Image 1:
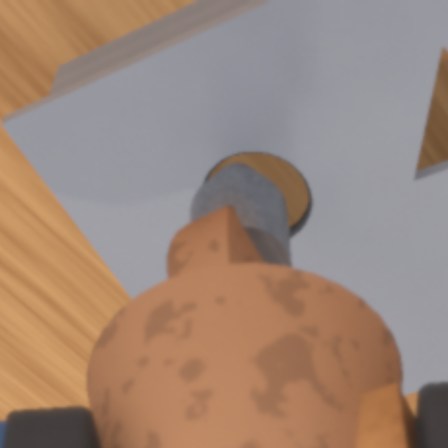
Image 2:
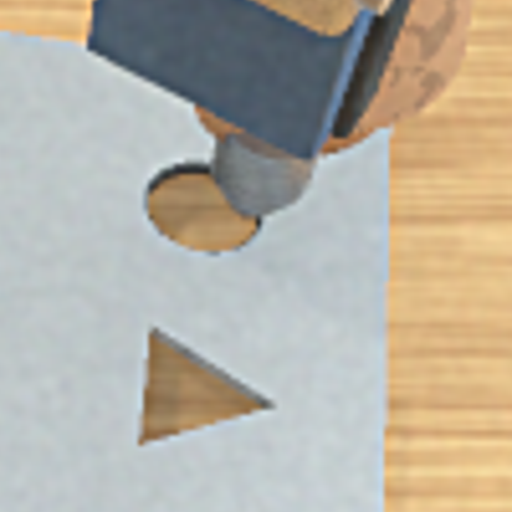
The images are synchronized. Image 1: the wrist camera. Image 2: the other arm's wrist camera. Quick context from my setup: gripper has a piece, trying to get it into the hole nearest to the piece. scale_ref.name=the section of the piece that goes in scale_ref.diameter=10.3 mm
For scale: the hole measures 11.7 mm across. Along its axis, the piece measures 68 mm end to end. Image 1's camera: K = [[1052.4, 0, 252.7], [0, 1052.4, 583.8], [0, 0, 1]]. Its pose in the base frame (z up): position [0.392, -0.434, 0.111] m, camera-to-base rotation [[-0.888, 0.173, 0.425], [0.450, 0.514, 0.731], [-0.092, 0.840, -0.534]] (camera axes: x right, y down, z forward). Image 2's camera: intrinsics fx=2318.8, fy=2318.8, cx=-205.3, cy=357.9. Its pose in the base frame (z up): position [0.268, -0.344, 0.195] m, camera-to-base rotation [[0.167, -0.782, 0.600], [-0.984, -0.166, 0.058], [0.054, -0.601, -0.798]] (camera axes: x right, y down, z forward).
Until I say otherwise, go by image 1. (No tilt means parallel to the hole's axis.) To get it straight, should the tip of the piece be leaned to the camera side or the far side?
Lean it 3.2° to the camera side.

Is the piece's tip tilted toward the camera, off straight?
No.

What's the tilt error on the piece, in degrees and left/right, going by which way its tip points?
6.7° left

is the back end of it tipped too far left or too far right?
right

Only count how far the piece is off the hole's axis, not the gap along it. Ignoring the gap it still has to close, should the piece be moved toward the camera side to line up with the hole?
No

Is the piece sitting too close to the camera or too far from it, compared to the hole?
Too close

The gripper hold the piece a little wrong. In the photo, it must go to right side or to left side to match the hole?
Right side

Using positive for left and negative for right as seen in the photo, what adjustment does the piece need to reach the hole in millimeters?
-2.4 mm
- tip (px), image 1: (237, 182)
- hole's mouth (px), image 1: (256, 200)
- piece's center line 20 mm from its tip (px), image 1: (242, 306)
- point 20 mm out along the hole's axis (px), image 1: (238, 327)
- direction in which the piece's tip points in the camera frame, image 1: [-0.03, -0.82, 0.57]
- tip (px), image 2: (250, 200)
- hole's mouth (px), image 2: (204, 206)
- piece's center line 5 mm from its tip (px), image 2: (259, 172)
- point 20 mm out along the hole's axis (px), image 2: (243, 73)
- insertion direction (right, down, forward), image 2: [-0.05, 0.60, 0.80]
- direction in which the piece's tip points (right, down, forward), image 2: [-0.01, 0.50, 0.87]
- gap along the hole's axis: 2.3 mm
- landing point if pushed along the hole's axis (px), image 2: (245, 214)
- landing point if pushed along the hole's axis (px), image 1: (239, 169)

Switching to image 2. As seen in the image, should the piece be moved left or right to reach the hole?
Left

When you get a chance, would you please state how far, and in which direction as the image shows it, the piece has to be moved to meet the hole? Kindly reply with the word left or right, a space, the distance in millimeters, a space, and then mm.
left 4.4 mm

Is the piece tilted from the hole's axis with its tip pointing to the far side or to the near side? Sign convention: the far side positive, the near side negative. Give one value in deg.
7.4

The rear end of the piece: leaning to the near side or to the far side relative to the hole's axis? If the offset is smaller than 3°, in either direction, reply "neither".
near side
